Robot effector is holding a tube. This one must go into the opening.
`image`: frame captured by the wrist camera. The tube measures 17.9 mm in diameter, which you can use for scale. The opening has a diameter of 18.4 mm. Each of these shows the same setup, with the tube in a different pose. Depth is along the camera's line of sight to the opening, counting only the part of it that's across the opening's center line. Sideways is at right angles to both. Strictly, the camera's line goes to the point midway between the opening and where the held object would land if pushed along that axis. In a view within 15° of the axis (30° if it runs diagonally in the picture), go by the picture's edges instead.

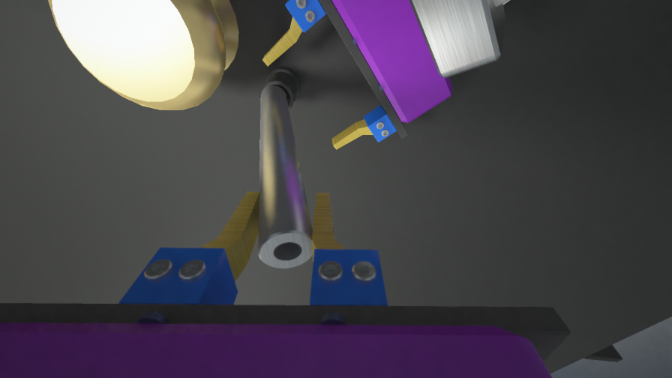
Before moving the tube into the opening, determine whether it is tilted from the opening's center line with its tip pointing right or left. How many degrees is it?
10.4° left
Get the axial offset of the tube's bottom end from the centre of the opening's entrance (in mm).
7.7

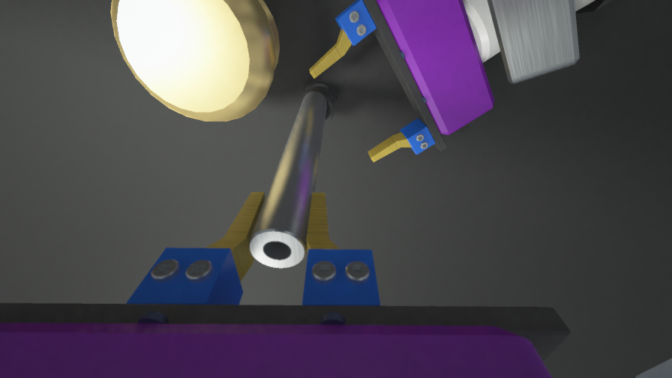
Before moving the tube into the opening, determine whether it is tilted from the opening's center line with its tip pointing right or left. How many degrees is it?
0.6° right
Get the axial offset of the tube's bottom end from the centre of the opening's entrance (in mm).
0.6

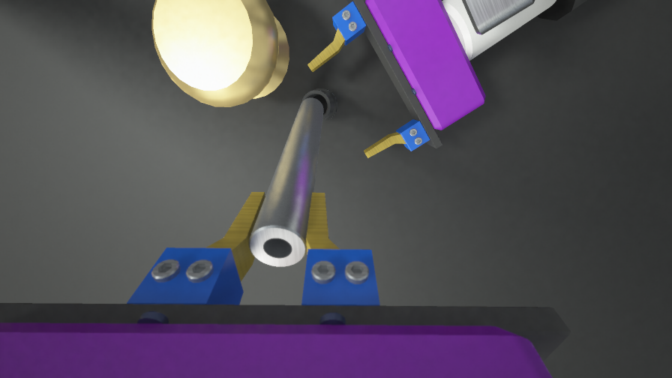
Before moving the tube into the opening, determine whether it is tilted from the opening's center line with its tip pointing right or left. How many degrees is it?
6.3° left
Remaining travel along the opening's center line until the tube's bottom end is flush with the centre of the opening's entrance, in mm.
Unclear from nearly end-on: about 8 to 31 mm. A side view would settle it.

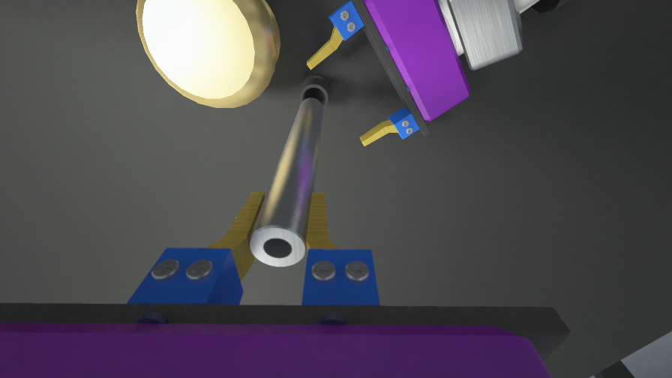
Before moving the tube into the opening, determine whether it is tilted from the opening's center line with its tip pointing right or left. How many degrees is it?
0.0°
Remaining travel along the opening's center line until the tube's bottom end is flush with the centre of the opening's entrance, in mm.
Unclear at this size: about 20 to 44 mm. A closer look would help.

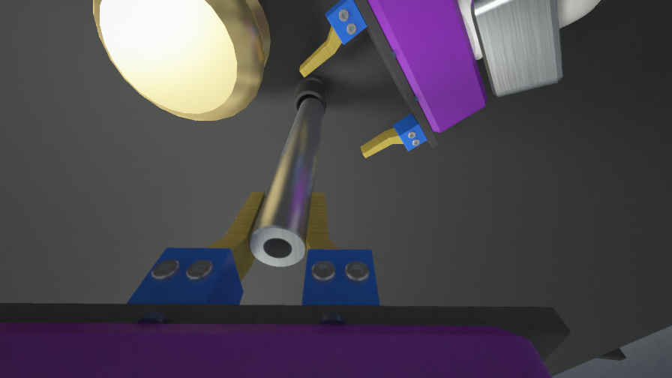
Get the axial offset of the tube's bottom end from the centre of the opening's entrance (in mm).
1.0

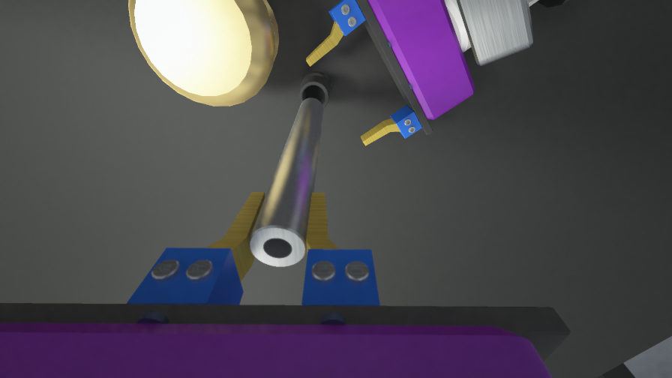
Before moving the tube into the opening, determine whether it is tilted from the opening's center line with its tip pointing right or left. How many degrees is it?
0.0°
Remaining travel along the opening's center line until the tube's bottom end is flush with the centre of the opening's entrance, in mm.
Unclear at this size: about 14 to 38 mm. A closer look would help.

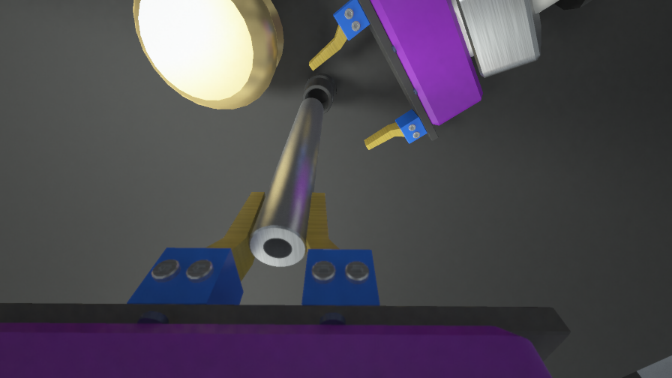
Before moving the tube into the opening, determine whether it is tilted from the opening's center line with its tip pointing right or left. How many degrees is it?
1.9° left
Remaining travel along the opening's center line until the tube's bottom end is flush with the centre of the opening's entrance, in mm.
Unclear at this size: about 11 to 34 mm. A closer look would help.

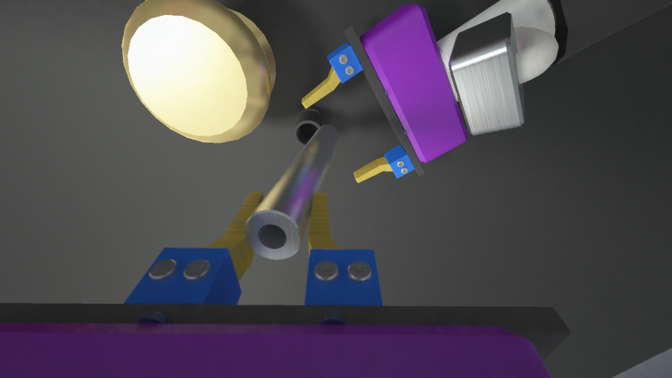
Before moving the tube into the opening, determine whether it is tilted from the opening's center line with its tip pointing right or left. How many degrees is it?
6.9° right
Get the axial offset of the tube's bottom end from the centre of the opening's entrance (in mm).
8.5
